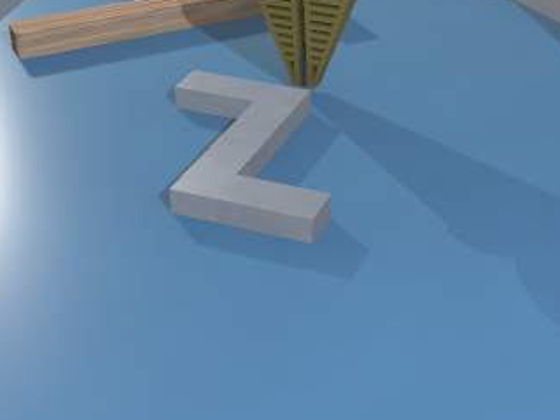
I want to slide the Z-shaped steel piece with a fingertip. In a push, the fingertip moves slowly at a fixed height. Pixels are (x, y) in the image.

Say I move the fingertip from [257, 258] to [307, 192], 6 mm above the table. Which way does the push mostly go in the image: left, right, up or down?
up

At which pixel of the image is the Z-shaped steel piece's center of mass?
[246, 146]

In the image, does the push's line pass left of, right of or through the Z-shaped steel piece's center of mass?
Right of it

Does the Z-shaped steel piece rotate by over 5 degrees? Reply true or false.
true
